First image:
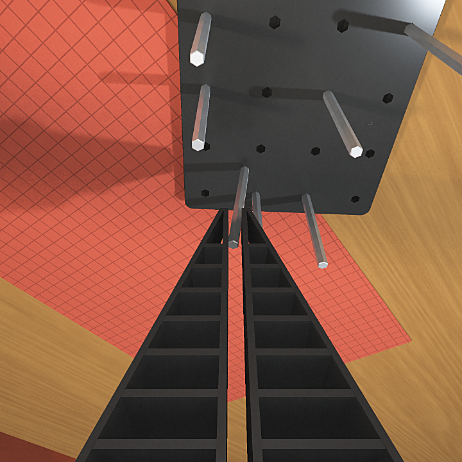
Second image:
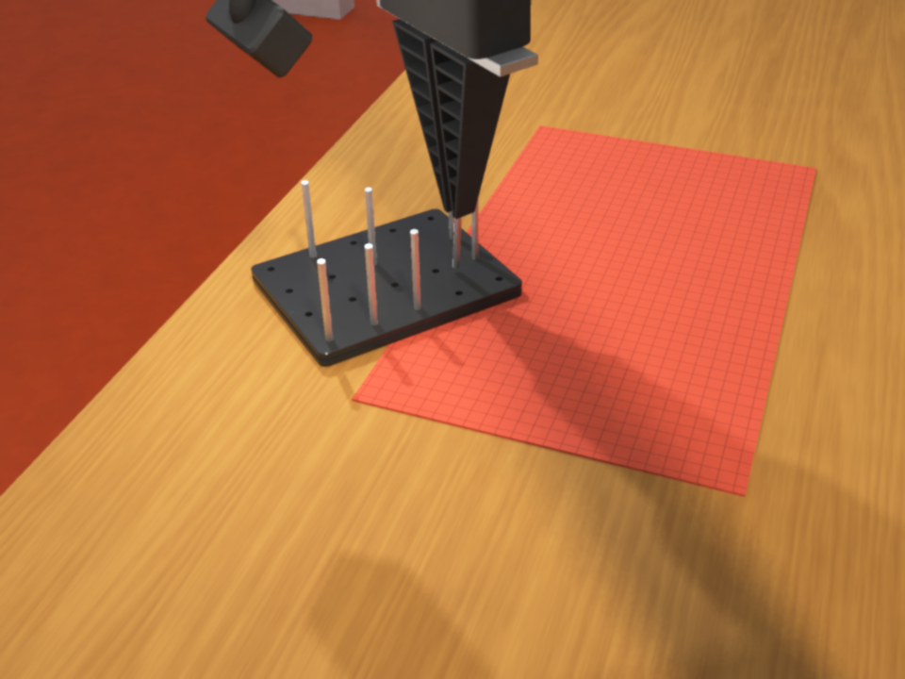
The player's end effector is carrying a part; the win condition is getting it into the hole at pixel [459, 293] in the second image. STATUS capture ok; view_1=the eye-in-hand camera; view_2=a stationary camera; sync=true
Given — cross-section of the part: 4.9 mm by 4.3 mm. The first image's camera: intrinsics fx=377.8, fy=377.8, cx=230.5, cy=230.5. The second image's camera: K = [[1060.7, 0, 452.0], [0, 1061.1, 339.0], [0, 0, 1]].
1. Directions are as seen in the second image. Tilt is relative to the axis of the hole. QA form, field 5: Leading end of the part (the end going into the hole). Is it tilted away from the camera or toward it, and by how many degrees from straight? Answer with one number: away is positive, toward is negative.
6°
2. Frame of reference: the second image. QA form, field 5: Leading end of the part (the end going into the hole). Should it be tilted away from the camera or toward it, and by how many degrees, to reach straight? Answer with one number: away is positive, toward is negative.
-6°
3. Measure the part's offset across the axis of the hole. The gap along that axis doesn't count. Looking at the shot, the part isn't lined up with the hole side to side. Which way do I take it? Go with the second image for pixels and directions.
Right
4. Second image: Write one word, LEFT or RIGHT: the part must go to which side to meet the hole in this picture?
RIGHT
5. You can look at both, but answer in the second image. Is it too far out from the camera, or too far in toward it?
Too far out from the camera, 23.7 mm.
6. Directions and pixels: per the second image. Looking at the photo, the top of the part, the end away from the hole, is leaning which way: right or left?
right
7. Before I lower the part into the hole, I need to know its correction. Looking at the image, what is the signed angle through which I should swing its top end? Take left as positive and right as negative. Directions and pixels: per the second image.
2°
